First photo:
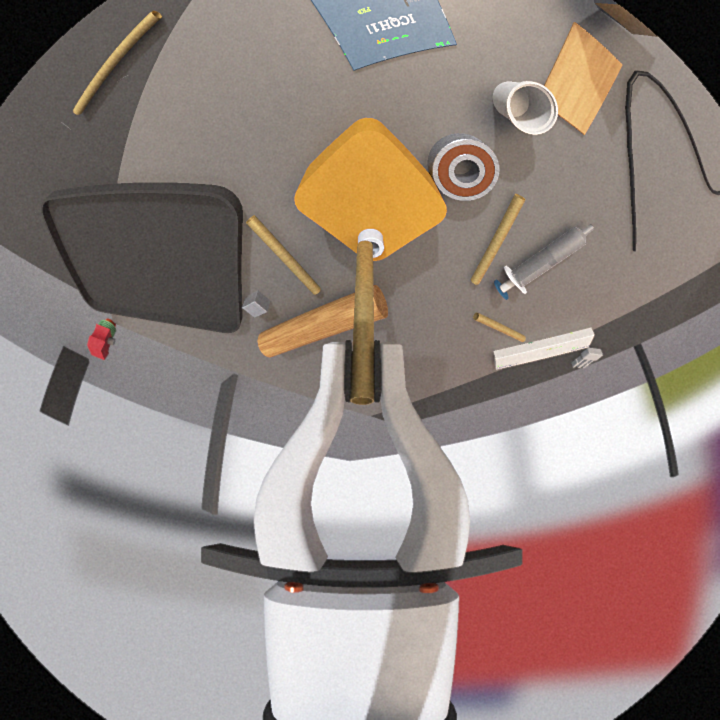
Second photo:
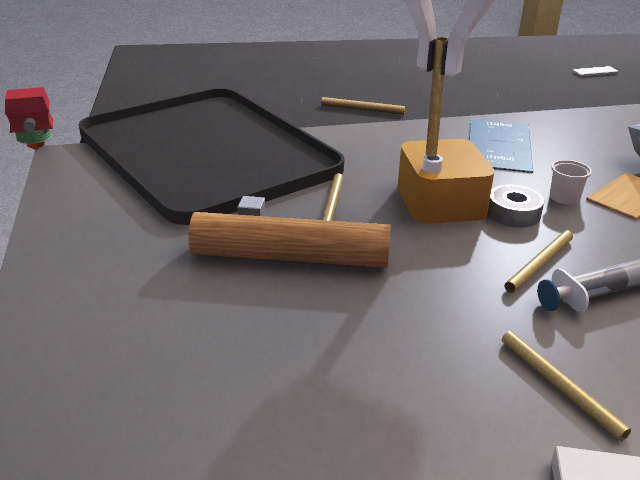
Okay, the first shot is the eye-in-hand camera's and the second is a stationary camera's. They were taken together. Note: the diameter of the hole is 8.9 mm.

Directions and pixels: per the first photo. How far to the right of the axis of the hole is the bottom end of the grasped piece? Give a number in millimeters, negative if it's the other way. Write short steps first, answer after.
Tip at (365, 246), hole at (370, 248)
Gap along the axis ≈ 1.3 mm
Pushed straight in, it lands at (365, 244)
Its miss has a component of 5.6 px to the left
Scale that way ≈ 2.0 px/mm
Offset = 5.6 / 2.0 = 2.8 mm
Answer: -2.8
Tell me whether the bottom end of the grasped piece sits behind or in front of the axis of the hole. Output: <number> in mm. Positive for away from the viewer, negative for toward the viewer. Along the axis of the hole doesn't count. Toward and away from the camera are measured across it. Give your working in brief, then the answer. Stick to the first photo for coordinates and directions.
The first photo: tip at (365, 246), hole at (370, 248)
The second photo: tip at (431, 153), hole at (433, 157)
Let g be the gap along the axis, d the offset away from the first photo's camera, and s the offset to the right in the first photo
s ≈ -2.8 mm
In the first photo it looks -1.2 mm out along the axis: 0.6 g + 0.8 d + 0.01 s = -1.2
In the second photo it looks 2.6 mm out along the axis: 0.9 g - 0.4 d - 0.16 s = 2.6
Solving: g = 1.3 mm, d = -2.4 mm
Answer: -2.4
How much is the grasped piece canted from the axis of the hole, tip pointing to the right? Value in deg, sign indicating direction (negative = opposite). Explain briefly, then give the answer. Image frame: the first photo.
Tip at (365, 246)
50 mm back along its center line: (363, 327)
If it were straight, that would be at (365, 326)
The difference has a component of 2.1 px to the left
At about 2.66 px/mm, that's 2.1 / 2.66 = 0.8 mm
Its tail end leans asin(0.8 / 50) = 1° that way, so its tip points to the right
Answer: +1
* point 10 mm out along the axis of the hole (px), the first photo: (371, 260)
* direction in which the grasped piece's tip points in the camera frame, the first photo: [0.02, -0.87, 0.48]
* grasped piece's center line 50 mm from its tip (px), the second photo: (437, 83)
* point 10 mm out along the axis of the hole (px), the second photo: (434, 144)
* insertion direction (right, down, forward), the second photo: [-0.02, 0.84, 0.54]
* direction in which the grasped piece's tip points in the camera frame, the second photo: [0.00, 0.84, 0.54]
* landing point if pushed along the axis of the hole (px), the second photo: (431, 155)
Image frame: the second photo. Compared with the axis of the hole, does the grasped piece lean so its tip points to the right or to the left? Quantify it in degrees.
right, 1°
